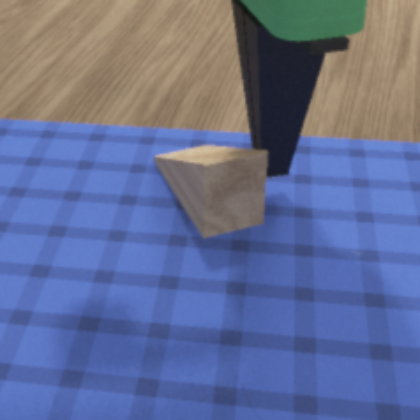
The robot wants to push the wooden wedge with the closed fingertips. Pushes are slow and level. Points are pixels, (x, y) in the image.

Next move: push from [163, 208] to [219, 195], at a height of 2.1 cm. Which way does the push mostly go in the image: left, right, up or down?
right

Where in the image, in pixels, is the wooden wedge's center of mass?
[213, 178]

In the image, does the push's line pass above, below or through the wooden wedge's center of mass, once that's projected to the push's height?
Below it

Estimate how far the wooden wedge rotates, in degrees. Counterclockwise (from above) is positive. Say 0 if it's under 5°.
25
